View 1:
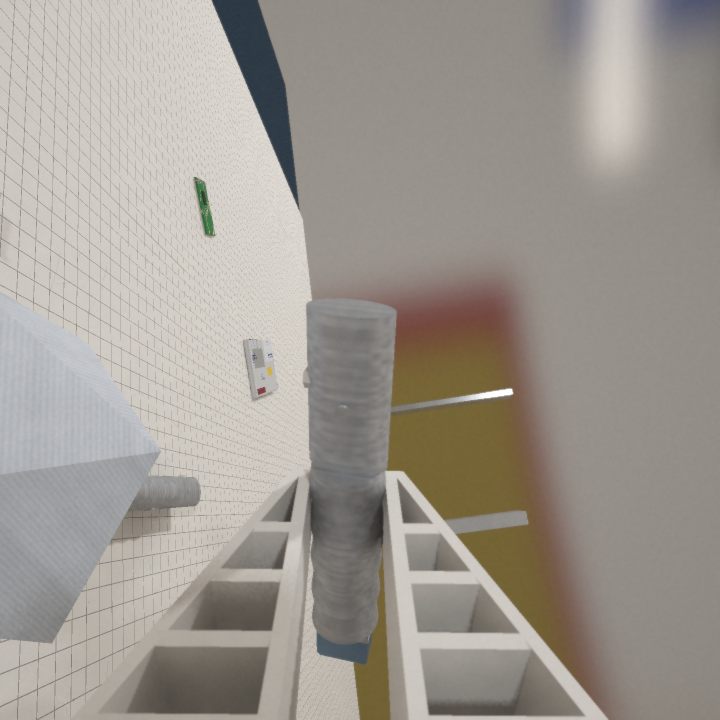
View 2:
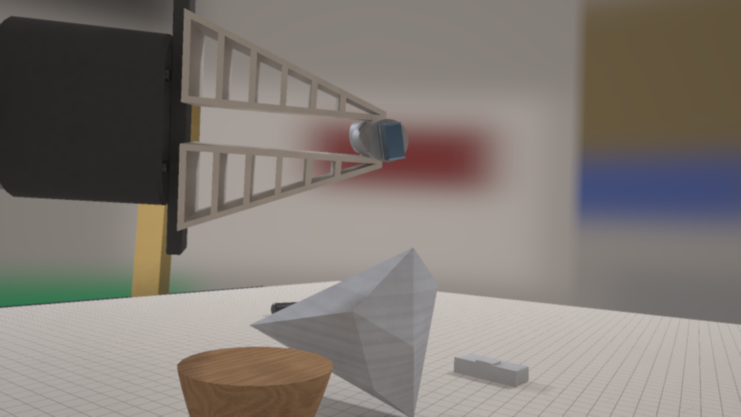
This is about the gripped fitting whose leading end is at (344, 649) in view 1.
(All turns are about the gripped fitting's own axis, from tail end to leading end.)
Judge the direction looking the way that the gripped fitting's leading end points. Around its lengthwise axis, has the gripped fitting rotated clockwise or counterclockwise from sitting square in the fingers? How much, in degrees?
Clockwise, 13°

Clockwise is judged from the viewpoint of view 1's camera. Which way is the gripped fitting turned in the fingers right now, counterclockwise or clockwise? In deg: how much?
Clockwise, 13°

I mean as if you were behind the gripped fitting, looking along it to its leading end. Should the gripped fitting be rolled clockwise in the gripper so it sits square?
No
